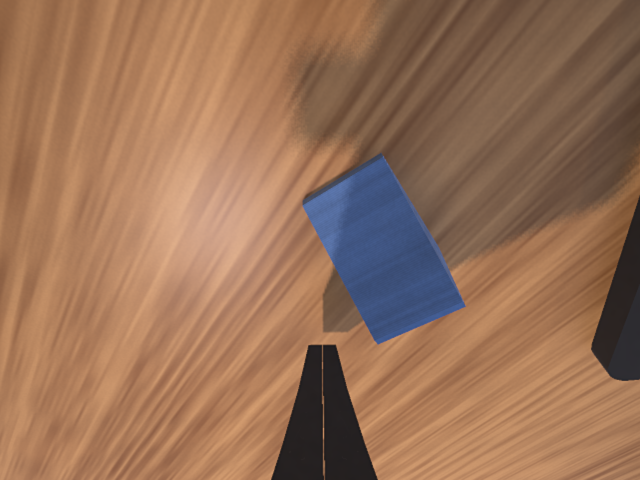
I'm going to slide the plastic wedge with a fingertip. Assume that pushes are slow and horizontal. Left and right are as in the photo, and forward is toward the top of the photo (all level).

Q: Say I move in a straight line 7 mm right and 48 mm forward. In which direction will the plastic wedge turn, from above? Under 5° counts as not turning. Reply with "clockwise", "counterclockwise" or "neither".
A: clockwise
